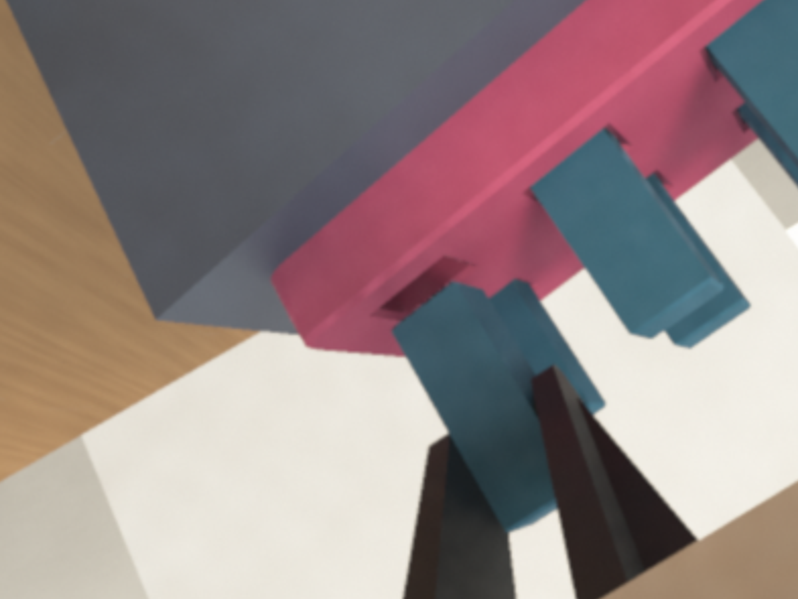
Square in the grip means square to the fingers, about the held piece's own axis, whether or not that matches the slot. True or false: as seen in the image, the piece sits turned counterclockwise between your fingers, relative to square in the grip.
True
